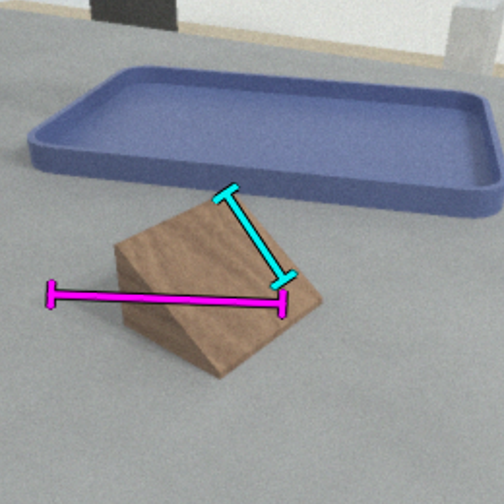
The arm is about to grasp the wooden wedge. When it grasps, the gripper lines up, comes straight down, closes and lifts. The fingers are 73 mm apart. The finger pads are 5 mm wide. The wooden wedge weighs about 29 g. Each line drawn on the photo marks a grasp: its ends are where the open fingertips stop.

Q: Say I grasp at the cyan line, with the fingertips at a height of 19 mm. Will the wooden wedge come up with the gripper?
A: No.
